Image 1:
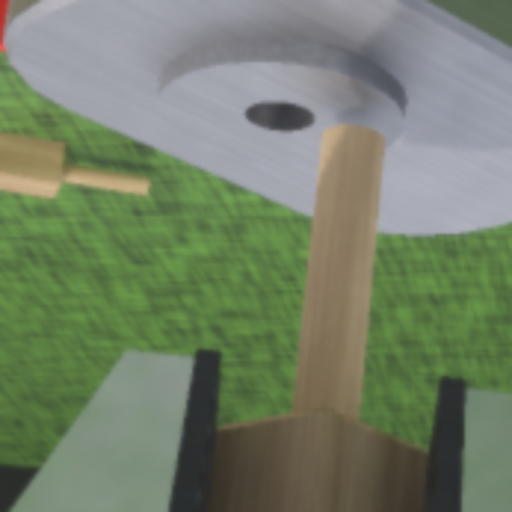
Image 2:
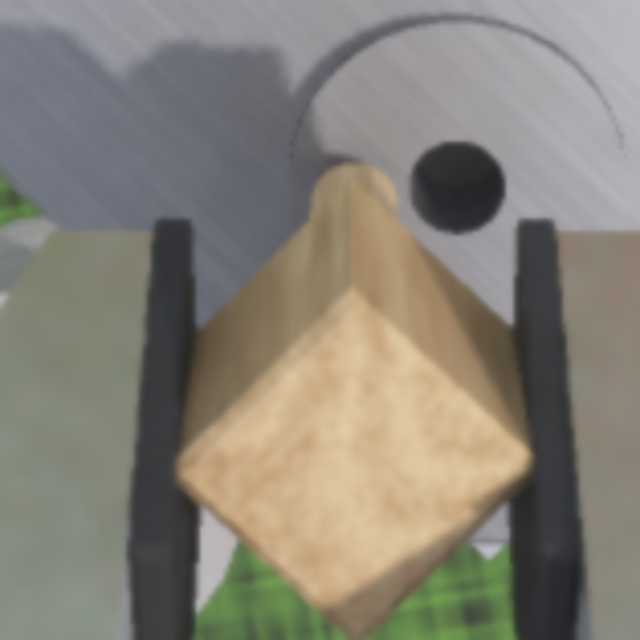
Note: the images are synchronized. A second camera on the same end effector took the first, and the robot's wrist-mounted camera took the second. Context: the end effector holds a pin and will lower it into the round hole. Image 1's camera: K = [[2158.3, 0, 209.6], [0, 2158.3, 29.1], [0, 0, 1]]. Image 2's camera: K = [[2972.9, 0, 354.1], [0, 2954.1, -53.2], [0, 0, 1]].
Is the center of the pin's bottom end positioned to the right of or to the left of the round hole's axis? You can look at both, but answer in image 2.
left
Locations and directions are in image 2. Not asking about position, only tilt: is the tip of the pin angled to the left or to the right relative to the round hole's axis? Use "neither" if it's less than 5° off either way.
neither
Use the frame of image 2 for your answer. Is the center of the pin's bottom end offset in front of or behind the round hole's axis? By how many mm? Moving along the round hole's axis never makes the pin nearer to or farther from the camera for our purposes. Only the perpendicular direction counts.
0.8 mm behind
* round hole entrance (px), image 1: (280, 116)
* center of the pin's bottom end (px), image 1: (353, 138)
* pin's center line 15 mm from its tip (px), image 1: (332, 345)
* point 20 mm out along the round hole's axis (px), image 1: (257, 394)
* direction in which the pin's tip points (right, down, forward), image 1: [0.12, -0.89, 0.44]
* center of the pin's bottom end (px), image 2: (354, 204)
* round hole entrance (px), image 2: (457, 187)
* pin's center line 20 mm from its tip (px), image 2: (354, 327)
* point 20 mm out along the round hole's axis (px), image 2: (457, 304)
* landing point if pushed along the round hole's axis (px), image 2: (355, 197)
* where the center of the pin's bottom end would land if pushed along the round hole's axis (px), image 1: (355, 118)
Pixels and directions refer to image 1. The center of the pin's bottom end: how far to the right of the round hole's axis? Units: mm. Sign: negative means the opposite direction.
5.2
